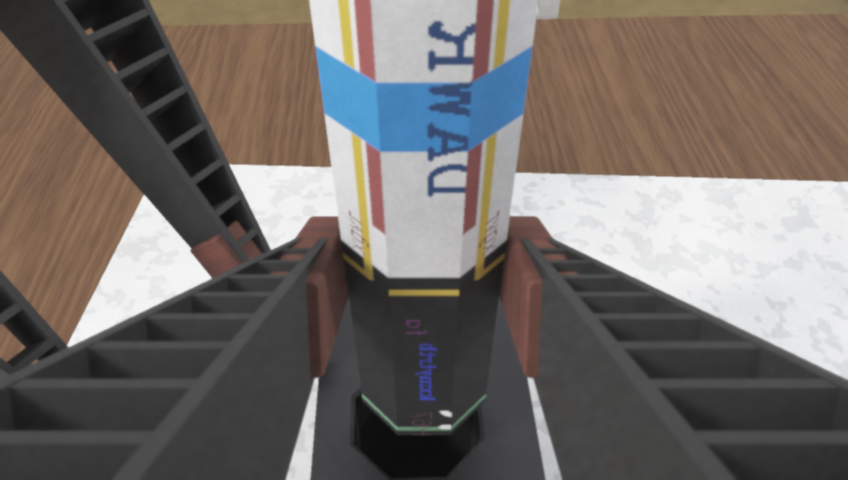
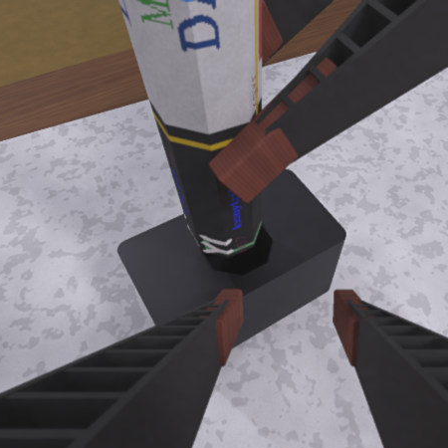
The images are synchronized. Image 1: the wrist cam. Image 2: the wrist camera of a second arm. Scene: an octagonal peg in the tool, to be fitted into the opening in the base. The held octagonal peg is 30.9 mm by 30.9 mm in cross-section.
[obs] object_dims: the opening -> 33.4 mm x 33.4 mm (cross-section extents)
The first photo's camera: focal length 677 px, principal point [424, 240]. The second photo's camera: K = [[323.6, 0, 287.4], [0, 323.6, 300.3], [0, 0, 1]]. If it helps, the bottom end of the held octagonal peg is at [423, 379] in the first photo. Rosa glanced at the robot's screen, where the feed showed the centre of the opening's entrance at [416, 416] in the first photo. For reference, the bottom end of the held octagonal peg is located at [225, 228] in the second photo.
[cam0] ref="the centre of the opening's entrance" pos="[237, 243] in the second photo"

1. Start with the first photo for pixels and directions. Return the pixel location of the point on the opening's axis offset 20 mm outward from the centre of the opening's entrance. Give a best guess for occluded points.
[416, 374]
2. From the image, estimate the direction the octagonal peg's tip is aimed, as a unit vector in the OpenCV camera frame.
[0.00, 0.68, 0.74]
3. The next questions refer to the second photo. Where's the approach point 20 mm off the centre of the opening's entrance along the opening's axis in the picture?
[232, 217]
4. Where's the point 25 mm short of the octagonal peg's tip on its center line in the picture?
[219, 187]
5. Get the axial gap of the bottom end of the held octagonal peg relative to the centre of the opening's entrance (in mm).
12
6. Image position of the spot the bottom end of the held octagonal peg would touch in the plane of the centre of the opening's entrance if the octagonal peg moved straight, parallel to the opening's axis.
[229, 243]
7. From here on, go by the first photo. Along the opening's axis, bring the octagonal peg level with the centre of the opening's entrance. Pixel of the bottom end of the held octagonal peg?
[423, 404]
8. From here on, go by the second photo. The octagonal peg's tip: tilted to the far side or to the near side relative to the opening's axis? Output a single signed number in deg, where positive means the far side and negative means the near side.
-1
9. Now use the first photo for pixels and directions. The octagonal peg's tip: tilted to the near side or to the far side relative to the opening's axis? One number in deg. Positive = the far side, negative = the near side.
3
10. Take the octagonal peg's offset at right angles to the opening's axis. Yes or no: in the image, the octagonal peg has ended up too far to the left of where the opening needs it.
No
